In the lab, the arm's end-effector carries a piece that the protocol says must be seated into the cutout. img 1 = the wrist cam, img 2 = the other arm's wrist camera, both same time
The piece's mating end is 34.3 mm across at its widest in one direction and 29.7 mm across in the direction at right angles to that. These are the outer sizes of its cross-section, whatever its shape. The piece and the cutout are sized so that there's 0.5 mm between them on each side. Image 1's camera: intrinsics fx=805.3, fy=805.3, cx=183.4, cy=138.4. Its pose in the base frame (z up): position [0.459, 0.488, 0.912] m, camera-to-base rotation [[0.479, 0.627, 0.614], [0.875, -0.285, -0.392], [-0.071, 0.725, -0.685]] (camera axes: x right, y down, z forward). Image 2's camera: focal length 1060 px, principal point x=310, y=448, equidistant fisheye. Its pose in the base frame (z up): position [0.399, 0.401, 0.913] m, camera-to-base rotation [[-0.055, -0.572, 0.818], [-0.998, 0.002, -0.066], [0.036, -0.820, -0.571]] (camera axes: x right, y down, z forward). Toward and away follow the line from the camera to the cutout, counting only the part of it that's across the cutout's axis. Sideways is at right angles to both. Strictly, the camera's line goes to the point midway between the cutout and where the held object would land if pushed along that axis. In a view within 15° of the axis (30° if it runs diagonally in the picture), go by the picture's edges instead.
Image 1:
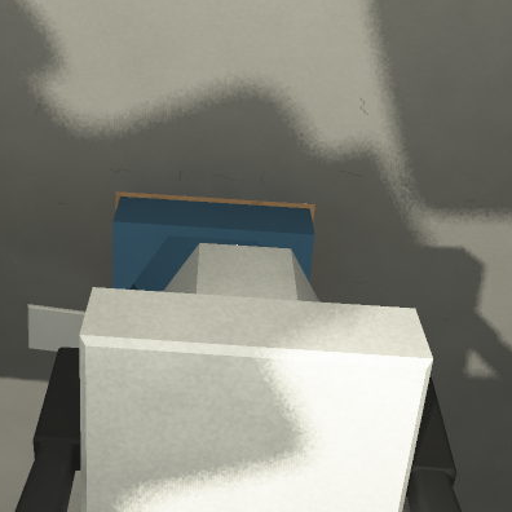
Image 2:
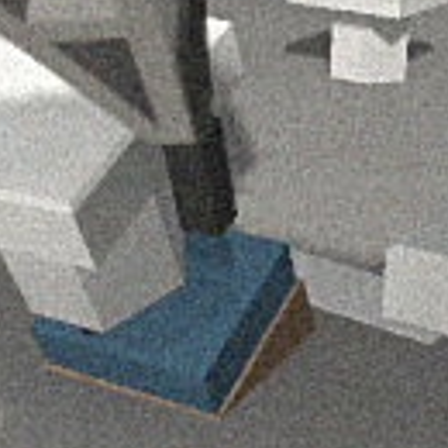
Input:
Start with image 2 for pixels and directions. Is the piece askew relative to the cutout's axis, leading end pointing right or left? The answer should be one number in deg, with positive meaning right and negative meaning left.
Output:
0
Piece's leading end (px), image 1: x=239, y=311
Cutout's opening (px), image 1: x=208, y=303
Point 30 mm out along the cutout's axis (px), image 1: x=203, y=402
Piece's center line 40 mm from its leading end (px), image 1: x=242, y=469
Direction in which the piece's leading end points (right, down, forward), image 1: [0.05, -0.39, 0.92]
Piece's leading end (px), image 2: x=108, y=265
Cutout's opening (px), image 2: x=157, y=284
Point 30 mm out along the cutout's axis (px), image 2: x=114, y=172
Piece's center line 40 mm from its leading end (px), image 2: x=40, y=101
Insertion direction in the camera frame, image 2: [0.15, 0.55, 0.82]
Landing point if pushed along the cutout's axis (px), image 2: x=120, y=294
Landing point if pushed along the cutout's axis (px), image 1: x=239, y=287
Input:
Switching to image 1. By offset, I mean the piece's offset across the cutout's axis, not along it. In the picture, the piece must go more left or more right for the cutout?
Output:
More left
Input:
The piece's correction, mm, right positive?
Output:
-6 mm
